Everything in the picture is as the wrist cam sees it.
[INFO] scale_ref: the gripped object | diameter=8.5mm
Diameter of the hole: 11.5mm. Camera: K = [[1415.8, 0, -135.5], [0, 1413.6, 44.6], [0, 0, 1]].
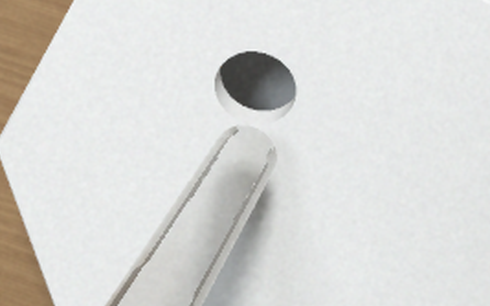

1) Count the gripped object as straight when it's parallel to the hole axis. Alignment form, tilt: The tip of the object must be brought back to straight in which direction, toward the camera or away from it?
The tip must be brought back 7° toward the camera.

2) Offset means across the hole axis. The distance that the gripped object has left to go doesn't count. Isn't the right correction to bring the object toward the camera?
Yes

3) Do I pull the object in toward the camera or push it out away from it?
Pull it in toward the camera, 3.2 mm.

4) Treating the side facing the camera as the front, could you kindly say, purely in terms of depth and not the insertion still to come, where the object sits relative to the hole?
Behind it

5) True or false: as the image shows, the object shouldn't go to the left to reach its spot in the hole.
False

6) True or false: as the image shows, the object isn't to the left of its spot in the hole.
True

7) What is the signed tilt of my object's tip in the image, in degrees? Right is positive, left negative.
3°

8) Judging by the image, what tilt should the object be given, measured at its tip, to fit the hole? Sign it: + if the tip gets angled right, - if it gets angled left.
-3°
